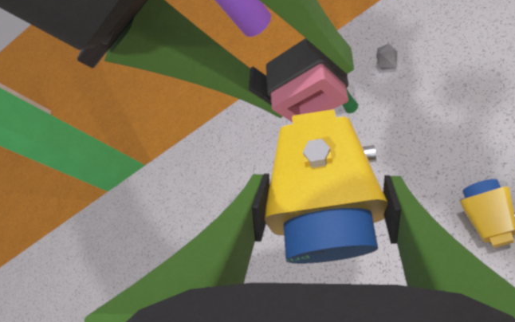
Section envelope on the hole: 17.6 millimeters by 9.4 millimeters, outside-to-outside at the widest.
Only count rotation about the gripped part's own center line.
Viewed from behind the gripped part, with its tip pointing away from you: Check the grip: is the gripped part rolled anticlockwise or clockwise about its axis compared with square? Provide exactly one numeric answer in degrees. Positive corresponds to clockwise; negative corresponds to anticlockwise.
-6
